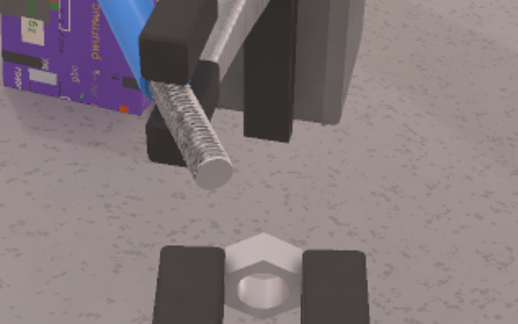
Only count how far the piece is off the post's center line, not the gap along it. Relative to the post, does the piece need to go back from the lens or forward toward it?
Back from the lens, 1 mm.
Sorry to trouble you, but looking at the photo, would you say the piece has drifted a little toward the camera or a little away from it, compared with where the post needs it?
toward
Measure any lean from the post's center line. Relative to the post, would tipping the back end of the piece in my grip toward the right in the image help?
Yes
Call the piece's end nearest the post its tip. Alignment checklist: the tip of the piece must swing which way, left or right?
left
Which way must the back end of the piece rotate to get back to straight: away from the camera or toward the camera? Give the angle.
Away from the camera, 6°
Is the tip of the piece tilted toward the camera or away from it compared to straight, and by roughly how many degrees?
Away from the camera, 6°
